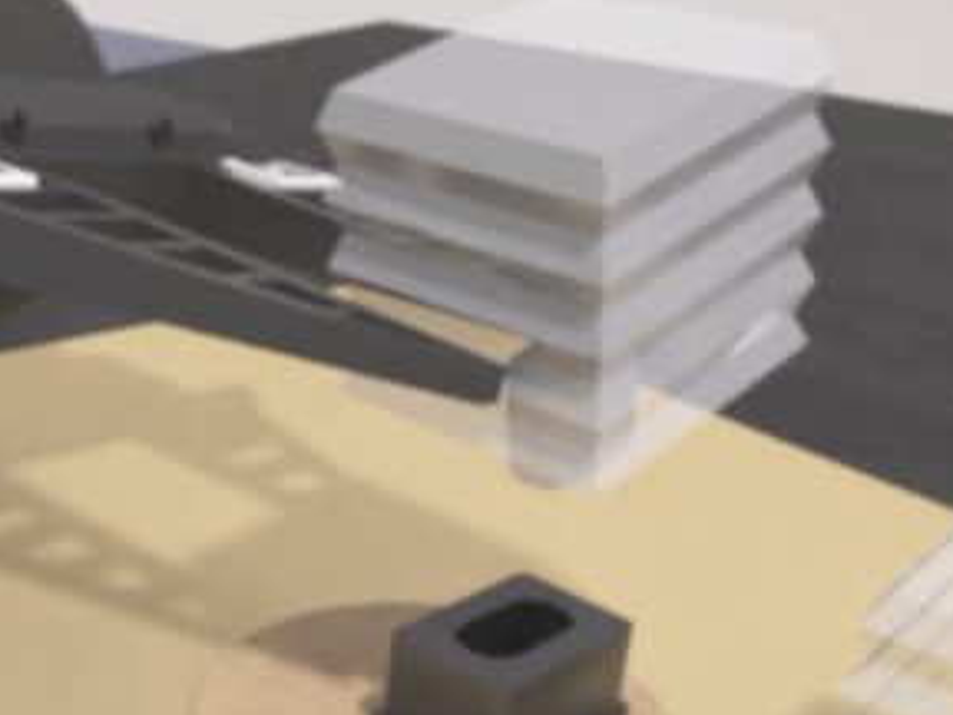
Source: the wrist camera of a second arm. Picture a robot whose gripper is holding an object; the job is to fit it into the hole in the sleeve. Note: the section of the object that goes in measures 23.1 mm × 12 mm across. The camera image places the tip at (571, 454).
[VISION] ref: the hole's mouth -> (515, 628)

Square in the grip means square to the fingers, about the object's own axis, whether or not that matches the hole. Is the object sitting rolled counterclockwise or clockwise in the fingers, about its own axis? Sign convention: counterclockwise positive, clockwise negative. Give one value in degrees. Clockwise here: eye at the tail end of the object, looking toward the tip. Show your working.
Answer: Across its tip, its midline runs from (542, 442) to (601, 466)
Square in the fingers, that would run from (542, 442) to (601, 466)
So it's rolled about 0°
So: 0
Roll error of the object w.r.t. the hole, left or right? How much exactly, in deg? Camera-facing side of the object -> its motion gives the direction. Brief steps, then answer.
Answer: Across its tip, its midline runs from (542, 442) to (601, 466)
Matched to the hole, that would run from (542, 442) to (601, 466)
So it's rolled about 0°
So: 0°
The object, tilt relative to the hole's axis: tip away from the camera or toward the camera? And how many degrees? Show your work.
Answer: If it were straight, the object would be seen about 68° from end-on
It's seen about 58° from end-on
Its tail end leans 68 - 58 = 10° toward the camera, so its tip points away from the camera
So: Away, 10°
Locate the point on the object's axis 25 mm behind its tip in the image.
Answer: (573, 307)
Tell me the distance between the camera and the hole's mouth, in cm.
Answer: 26.1 cm
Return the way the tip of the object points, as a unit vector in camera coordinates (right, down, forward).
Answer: [0.09, 0.78, 0.62]
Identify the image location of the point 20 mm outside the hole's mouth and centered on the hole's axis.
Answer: (531, 517)
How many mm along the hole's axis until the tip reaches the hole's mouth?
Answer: 30.6 mm
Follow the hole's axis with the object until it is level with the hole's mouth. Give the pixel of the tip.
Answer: (544, 626)
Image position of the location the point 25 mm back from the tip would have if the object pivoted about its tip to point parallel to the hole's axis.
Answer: (596, 296)
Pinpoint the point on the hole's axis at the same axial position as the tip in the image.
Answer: (540, 455)
